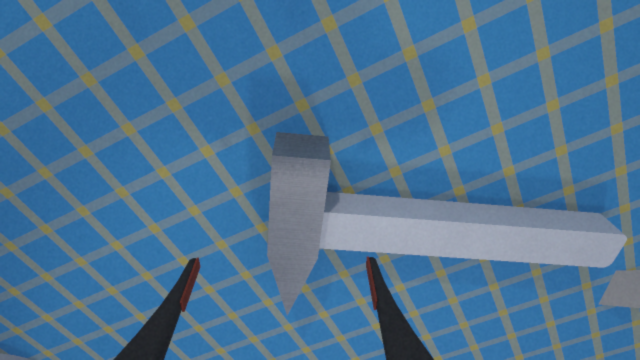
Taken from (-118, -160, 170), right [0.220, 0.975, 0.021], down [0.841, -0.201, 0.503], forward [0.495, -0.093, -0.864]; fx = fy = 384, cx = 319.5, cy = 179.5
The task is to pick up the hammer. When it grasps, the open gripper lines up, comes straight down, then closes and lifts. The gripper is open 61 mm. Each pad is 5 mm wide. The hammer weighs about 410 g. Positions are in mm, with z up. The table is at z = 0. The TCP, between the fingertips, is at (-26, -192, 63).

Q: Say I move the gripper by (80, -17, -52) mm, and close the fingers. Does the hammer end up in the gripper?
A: No
